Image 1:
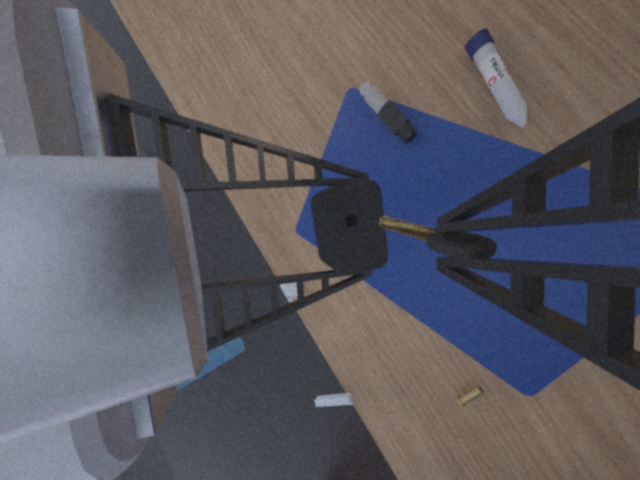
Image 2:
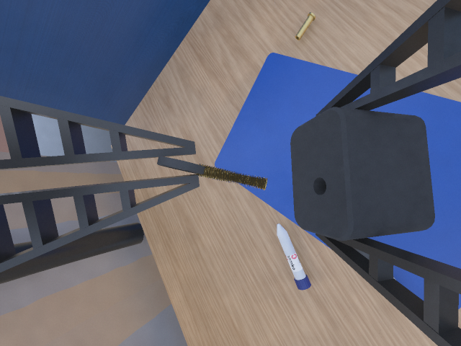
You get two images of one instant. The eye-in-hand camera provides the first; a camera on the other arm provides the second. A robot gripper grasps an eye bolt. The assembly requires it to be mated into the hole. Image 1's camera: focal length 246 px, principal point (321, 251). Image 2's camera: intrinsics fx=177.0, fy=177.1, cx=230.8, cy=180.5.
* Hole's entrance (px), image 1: (351, 220)
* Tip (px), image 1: (382, 221)
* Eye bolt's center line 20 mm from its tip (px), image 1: (437, 236)
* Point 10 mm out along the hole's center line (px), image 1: (361, 220)
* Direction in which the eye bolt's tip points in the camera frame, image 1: [-0.52, -0.30, 0.80]
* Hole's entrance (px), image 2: (319, 186)
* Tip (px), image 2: (266, 184)
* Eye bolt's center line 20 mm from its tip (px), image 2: (201, 170)
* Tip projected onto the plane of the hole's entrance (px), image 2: (305, 183)
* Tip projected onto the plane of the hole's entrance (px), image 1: (366, 221)
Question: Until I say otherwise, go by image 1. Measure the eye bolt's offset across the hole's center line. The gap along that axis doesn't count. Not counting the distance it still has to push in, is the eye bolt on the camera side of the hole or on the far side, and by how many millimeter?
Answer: On the far side, 6.2 mm.
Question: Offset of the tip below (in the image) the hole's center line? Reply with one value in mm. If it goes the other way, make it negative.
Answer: 0.2
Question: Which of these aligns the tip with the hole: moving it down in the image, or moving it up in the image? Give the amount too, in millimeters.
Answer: 0.2 mm up
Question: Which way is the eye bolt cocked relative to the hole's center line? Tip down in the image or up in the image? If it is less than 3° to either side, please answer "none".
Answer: Up
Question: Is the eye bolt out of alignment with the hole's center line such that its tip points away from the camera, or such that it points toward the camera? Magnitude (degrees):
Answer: 20° toward
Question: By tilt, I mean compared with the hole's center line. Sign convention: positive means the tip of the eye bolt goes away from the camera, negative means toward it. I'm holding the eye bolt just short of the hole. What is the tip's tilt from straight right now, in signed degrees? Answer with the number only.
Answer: -20
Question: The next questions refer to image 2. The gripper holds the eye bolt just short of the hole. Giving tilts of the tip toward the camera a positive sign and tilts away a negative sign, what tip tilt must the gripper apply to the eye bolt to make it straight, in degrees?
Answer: -18°
